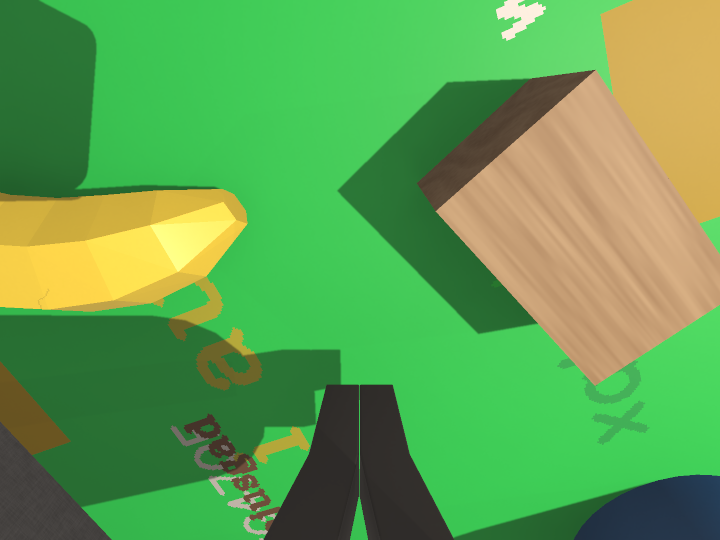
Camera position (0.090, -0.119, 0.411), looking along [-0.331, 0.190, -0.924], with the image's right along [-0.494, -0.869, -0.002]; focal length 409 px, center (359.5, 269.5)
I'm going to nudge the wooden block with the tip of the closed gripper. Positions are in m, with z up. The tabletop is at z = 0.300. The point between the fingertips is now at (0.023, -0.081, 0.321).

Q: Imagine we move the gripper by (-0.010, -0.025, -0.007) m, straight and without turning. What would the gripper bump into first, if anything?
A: Nothing

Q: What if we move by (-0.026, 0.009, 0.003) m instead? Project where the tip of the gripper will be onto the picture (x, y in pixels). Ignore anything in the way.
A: (376, 487)

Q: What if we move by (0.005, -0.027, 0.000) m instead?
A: (441, 351)

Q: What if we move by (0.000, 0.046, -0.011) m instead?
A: (233, 438)
